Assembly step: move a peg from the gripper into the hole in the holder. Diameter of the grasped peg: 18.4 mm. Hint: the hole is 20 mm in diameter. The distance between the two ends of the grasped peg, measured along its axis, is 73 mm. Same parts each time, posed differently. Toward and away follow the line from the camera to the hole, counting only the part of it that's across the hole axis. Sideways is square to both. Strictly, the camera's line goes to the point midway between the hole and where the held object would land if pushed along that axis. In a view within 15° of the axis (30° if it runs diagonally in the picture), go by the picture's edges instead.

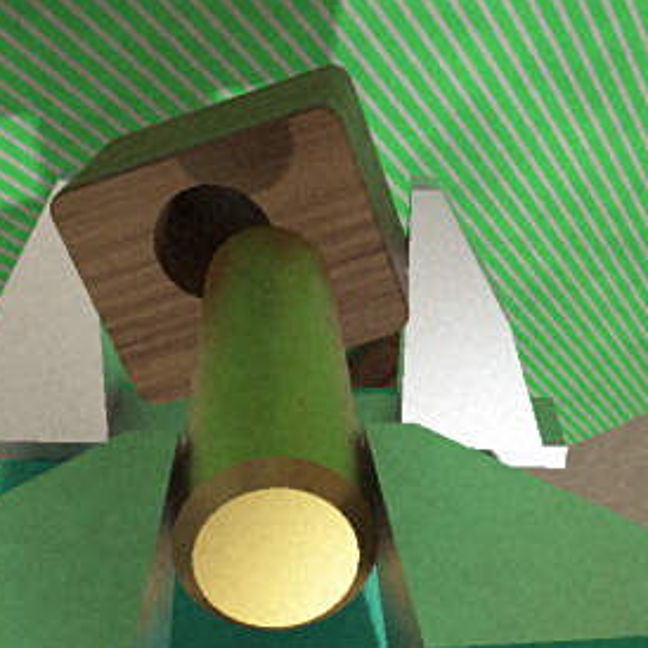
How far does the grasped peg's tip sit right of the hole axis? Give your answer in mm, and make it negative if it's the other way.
9.8

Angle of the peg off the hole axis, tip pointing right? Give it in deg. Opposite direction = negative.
-6

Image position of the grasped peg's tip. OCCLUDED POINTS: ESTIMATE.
[269, 281]

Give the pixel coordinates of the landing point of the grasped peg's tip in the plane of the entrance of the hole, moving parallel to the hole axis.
[280, 243]

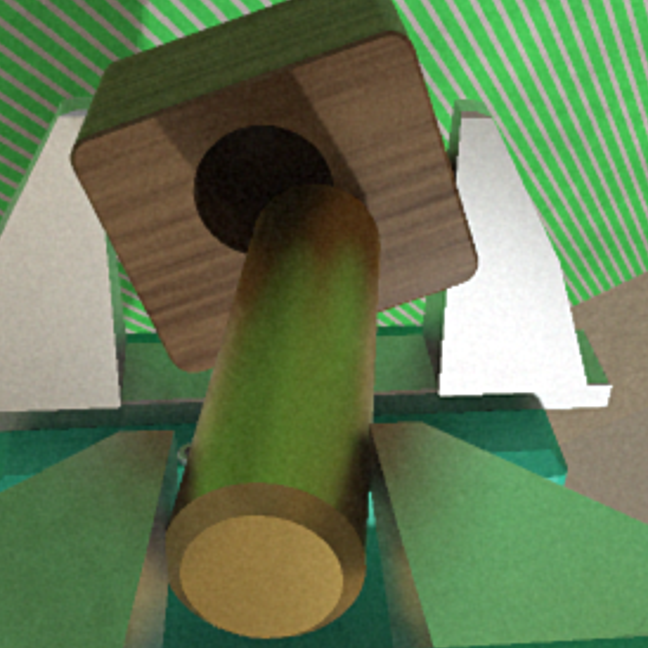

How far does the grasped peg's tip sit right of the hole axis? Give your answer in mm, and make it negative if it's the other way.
7.2

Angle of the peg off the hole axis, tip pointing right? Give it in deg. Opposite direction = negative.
7

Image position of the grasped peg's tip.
[317, 238]

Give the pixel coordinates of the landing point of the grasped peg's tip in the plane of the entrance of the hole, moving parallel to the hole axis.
[317, 235]

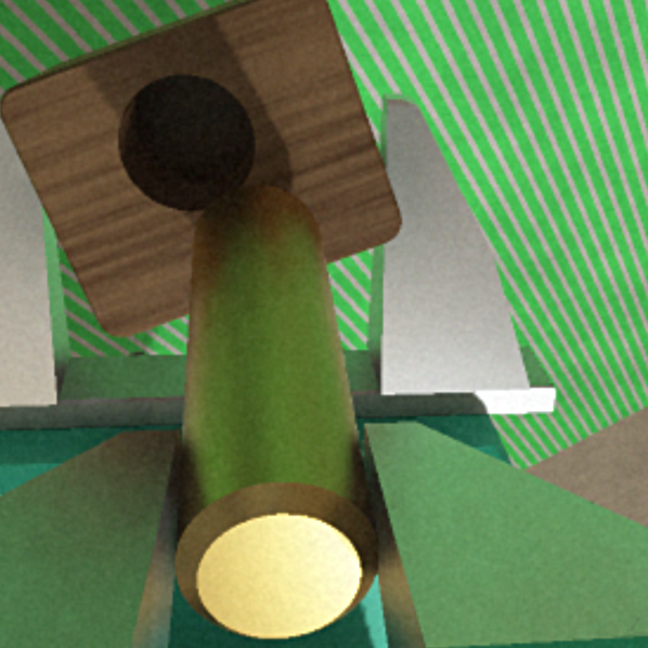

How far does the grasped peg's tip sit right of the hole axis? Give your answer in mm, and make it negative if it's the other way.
9.7

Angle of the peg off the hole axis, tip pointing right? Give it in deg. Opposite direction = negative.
-1

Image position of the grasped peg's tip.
[257, 239]

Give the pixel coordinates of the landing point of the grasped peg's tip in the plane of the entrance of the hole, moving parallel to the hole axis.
[257, 226]

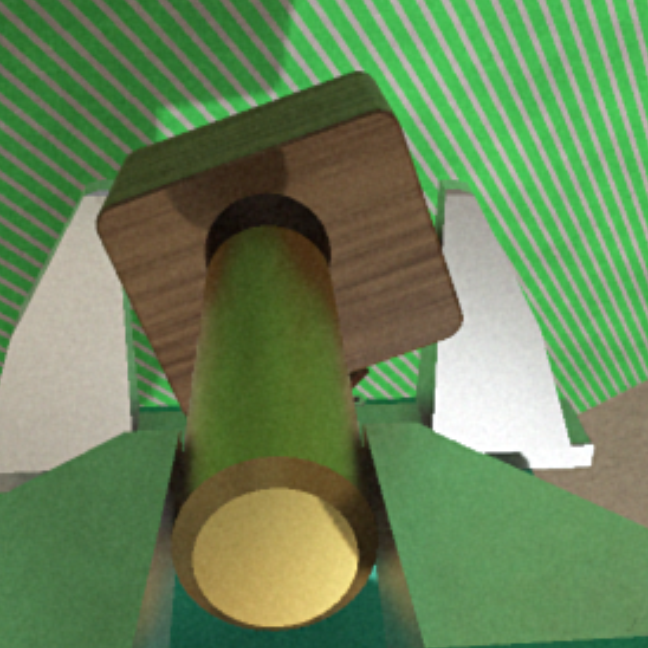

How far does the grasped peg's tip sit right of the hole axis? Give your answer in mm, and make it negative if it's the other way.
0.0

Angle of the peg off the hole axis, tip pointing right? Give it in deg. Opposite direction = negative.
0

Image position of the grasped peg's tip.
[269, 281]

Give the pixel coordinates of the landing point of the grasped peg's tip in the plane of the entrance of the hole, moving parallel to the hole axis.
[268, 254]

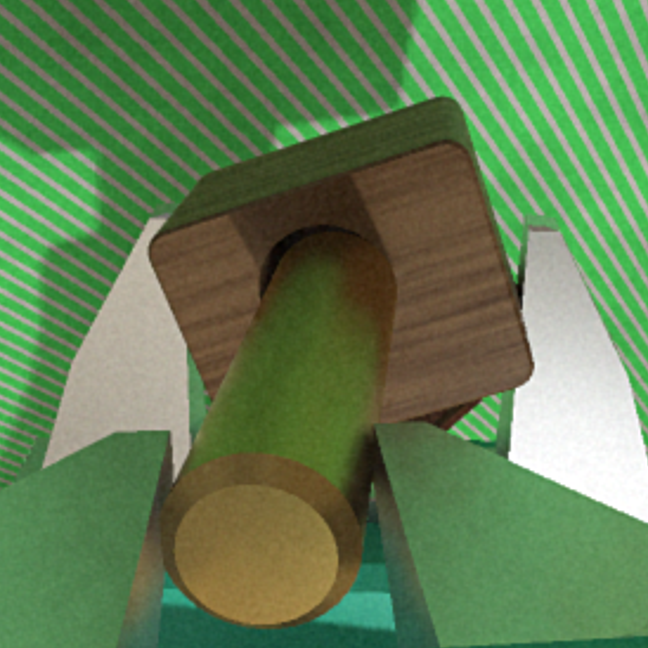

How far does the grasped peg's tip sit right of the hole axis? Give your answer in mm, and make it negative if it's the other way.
1.6

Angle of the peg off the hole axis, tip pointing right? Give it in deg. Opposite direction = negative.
1

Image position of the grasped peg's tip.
[336, 287]

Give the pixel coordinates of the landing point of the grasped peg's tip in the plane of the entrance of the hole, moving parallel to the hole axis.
[336, 286]

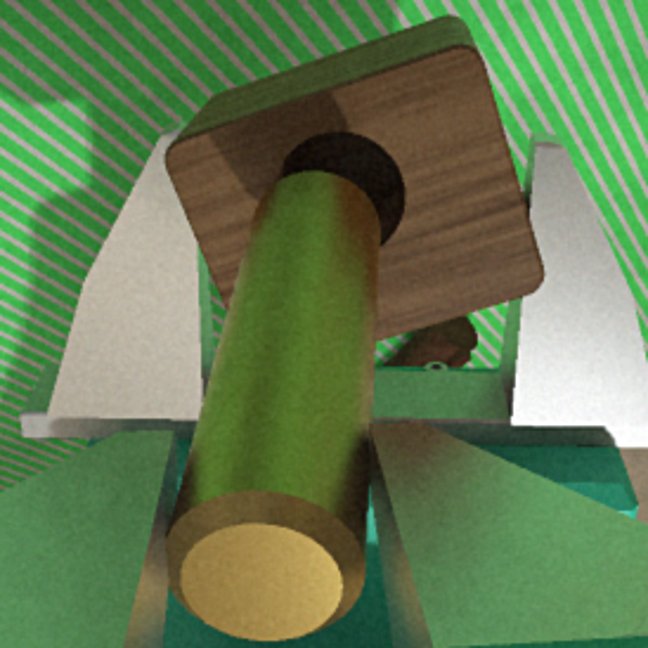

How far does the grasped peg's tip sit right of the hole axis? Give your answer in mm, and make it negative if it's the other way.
-2.4

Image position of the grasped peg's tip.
[317, 225]

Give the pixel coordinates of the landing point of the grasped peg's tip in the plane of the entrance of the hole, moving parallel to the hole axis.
[321, 207]
